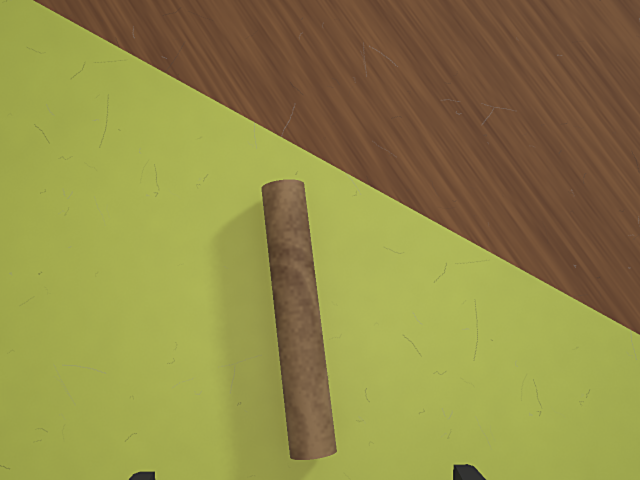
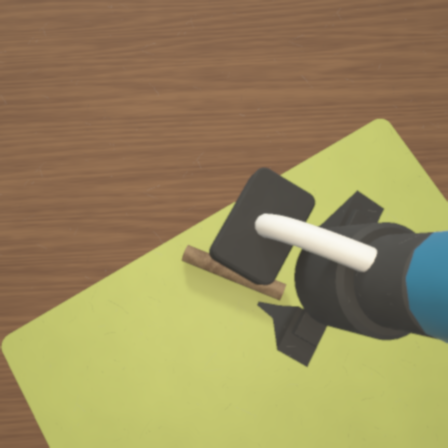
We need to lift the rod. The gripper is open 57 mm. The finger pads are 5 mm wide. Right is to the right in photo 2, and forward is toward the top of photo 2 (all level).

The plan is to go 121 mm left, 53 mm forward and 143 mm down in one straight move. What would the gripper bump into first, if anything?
The table
